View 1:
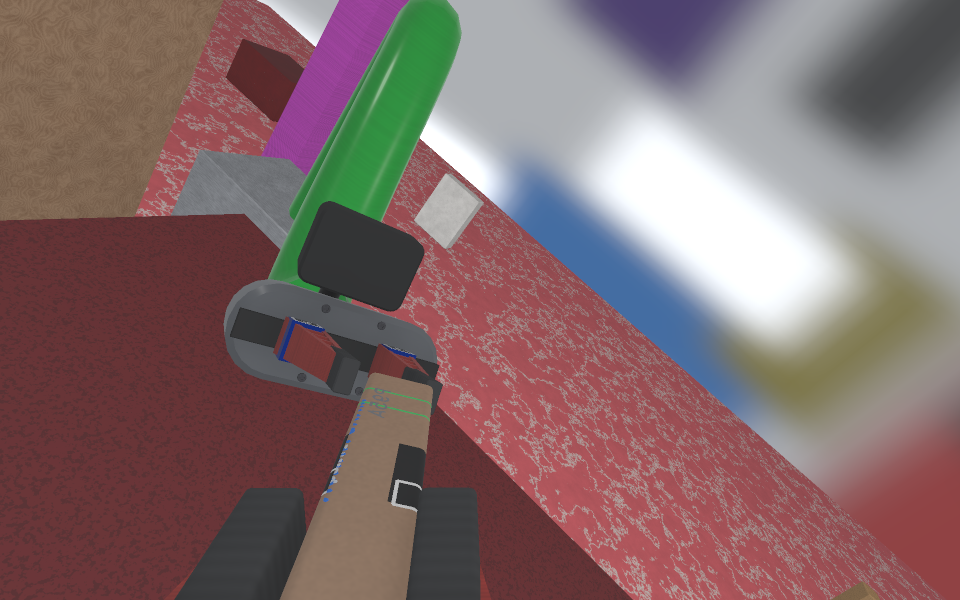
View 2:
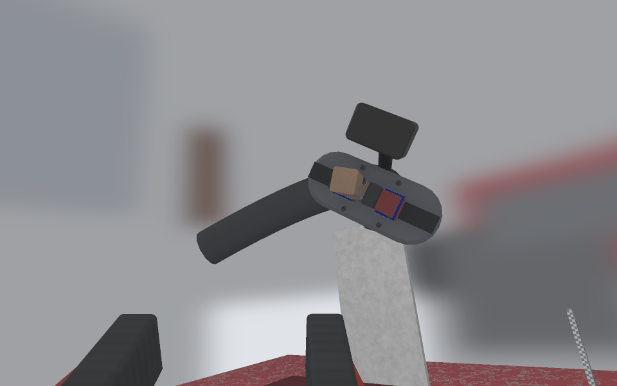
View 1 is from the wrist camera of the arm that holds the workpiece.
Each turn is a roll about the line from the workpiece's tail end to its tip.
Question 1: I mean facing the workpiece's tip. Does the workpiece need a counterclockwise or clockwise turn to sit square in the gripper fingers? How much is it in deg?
15 degrees clockwise
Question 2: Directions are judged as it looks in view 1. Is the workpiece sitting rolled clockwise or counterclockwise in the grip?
clockwise
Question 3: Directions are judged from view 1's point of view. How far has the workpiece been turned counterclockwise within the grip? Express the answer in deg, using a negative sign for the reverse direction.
-15
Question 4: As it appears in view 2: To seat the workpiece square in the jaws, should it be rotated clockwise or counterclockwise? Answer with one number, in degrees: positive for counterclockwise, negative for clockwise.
-15
